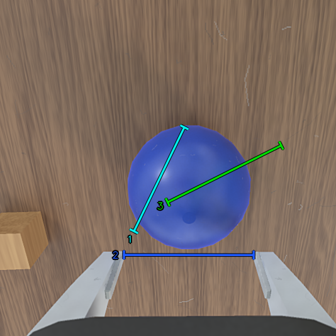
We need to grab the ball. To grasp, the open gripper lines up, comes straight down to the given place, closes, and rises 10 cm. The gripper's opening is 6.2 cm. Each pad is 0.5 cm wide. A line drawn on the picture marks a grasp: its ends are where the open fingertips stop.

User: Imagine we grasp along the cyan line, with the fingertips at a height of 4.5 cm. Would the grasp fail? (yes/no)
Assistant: yes
